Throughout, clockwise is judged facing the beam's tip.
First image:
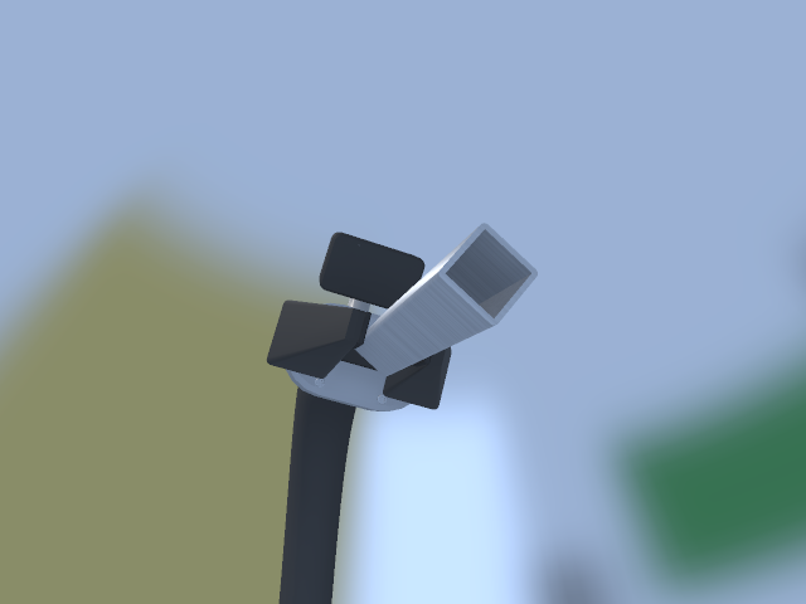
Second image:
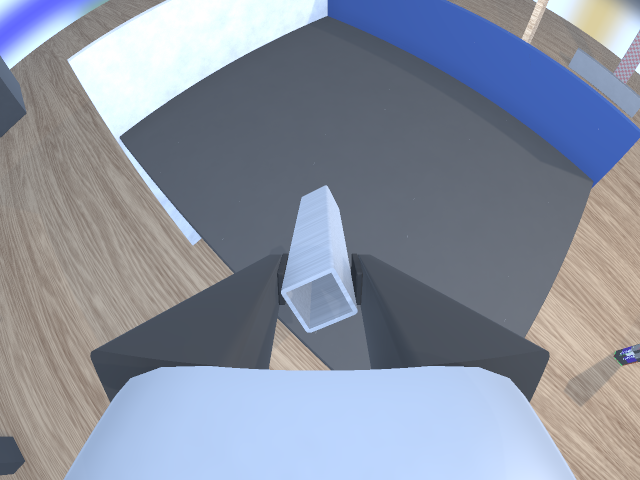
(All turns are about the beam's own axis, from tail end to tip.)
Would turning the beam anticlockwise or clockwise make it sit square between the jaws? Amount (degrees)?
Anticlockwise, 27°
